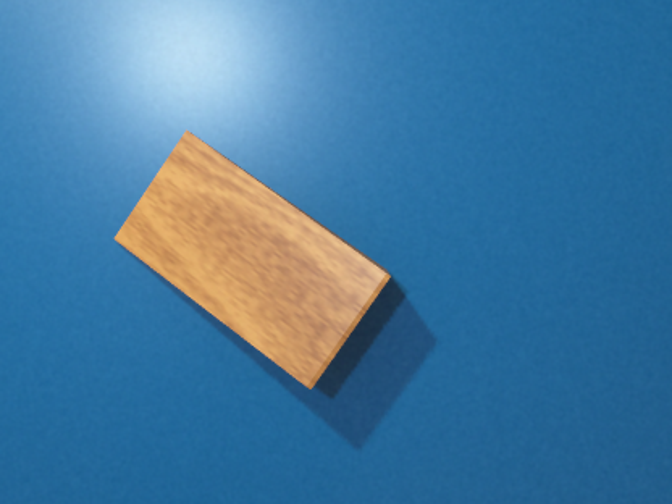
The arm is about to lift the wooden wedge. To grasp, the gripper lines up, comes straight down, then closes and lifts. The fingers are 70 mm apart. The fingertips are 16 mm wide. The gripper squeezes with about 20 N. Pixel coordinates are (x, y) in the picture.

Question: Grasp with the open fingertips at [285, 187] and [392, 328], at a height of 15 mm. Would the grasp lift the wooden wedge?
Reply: No
